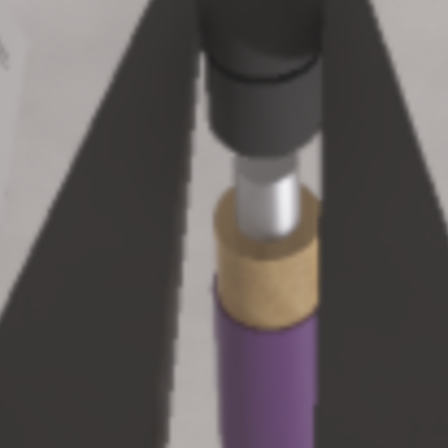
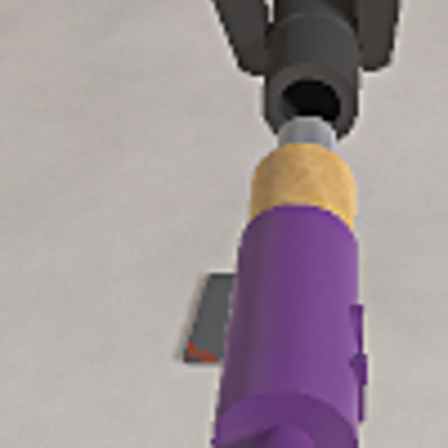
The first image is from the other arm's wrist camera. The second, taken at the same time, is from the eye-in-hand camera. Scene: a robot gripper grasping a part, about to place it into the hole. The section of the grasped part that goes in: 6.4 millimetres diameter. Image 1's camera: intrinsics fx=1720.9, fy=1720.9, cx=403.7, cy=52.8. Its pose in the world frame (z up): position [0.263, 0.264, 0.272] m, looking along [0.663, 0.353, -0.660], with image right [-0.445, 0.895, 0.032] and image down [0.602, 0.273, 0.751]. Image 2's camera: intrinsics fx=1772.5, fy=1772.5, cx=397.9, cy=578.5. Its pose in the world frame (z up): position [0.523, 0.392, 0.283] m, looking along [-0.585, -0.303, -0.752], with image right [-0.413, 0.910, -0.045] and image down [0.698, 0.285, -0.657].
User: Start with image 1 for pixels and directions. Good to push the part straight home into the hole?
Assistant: Yes. It's lined up and straight, so push it straight in.
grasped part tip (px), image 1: (266, 159)
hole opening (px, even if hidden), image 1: (265, 114)
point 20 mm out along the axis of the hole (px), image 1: (268, 246)
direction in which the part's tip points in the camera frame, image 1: [0.04, -0.69, -0.73]
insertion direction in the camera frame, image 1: [0.04, -0.69, -0.73]
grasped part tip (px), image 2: (307, 140)
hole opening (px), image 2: (309, 106)
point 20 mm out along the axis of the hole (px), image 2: (301, 214)
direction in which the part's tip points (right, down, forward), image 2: [0.01, -0.73, 0.68]
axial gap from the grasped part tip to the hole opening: 6.5 mm
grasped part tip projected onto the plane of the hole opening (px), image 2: (309, 107)
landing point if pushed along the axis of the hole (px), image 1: (265, 114)
